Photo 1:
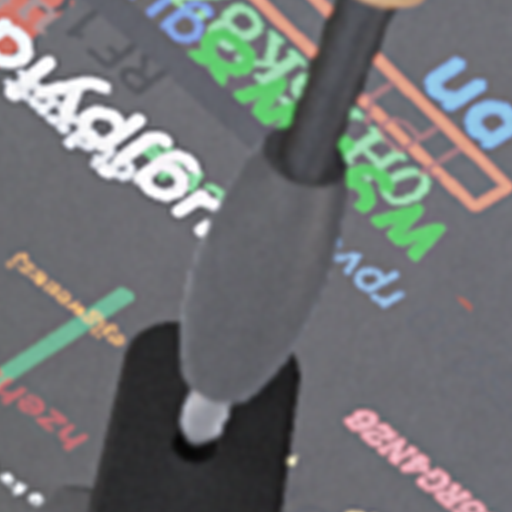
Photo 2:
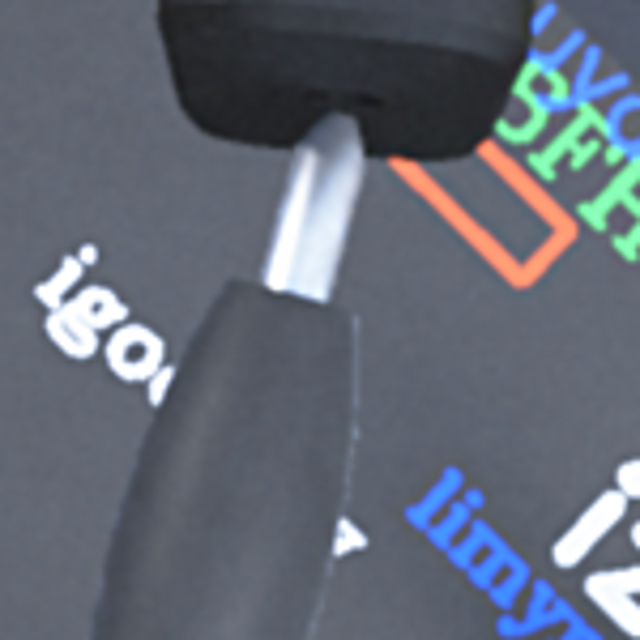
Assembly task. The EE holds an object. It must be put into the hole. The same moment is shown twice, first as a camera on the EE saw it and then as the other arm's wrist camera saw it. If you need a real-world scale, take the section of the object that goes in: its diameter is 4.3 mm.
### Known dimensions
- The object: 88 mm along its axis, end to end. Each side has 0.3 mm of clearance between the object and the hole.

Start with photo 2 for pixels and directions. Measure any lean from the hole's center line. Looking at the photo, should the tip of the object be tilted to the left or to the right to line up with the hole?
To the left.

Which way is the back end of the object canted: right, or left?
It's canted left.
